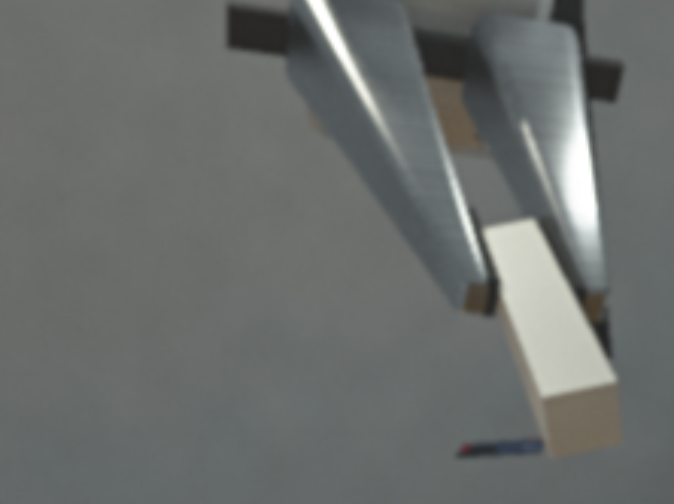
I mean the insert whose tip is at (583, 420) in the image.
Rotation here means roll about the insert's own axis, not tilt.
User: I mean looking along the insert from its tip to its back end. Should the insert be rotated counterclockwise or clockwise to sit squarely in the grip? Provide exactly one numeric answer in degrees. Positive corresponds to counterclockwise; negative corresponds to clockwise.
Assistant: -18

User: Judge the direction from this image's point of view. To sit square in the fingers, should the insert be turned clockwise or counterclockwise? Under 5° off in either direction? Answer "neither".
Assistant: Clockwise

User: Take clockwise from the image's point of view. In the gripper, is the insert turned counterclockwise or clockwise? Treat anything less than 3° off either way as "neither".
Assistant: Counterclockwise

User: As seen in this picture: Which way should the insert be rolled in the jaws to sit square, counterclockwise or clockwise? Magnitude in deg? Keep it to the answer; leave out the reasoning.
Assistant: Clockwise, 18°
